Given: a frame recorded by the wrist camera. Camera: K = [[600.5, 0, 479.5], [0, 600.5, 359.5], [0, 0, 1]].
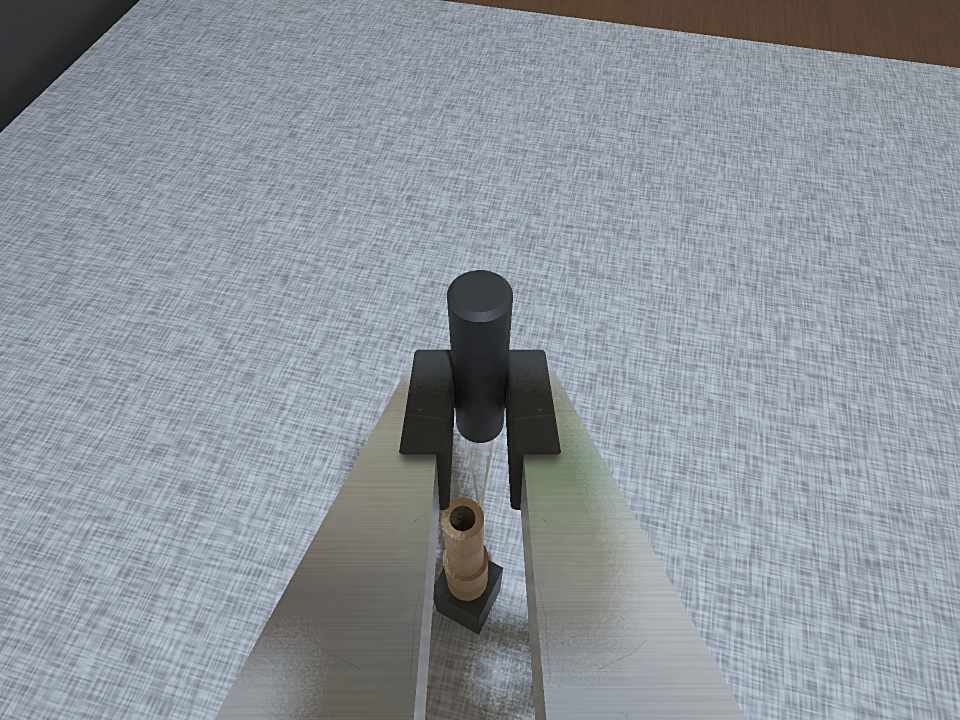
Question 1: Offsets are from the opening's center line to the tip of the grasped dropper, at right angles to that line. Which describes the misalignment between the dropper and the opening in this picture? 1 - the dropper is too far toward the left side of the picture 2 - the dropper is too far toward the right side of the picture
2

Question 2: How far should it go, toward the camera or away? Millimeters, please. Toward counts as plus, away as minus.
-7.1 mm

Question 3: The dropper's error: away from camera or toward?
Toward the camera.
